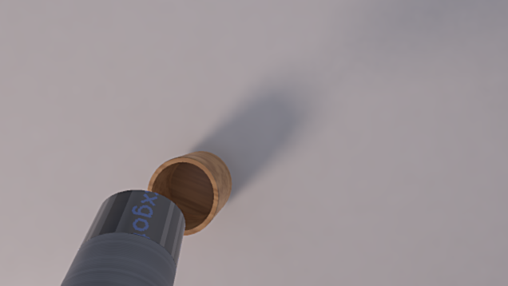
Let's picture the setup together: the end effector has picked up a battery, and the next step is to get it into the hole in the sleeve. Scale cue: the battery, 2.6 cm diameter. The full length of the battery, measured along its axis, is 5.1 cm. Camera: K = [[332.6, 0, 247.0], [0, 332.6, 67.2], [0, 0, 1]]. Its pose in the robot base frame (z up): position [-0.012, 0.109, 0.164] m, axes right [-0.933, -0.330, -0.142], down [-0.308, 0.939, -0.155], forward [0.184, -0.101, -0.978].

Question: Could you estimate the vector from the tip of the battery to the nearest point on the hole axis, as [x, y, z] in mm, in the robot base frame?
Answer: [-0.2, 0.2, 0.0]
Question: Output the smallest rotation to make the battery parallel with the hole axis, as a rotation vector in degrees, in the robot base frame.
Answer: [30, 18, 0]
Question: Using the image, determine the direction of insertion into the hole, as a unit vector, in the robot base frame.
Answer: [0.00, 0.00, -1.00]
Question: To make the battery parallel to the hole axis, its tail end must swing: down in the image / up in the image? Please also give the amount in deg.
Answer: 34° up
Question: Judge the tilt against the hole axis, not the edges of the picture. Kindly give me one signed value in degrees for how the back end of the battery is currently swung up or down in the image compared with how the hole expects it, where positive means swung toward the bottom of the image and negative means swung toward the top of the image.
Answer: +34°
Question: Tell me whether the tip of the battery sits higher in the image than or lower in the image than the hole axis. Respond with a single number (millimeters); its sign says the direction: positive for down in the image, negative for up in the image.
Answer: -0.3
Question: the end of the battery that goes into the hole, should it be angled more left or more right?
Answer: right
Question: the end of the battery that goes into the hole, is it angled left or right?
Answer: left
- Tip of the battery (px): [142, 221]
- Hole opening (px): [182, 195]
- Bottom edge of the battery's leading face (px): [147, 250]
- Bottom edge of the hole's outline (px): [181, 230]
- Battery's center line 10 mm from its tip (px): [131, 251]
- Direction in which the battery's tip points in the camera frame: [0.00, -0.42, 0.91]
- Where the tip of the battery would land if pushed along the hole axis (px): [181, 195]
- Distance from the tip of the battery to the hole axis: 0.3 mm
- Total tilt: 35°
